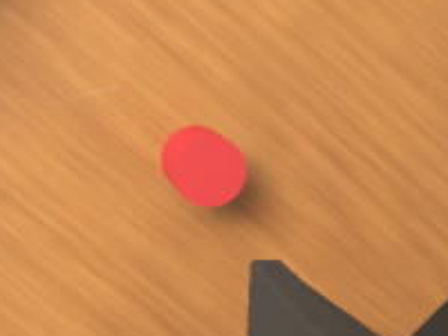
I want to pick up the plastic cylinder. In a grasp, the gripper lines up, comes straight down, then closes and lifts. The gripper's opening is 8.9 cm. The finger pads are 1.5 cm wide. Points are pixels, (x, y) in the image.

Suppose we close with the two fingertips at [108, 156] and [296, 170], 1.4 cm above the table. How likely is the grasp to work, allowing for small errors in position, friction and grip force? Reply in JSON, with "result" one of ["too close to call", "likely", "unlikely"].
{"result": "likely"}
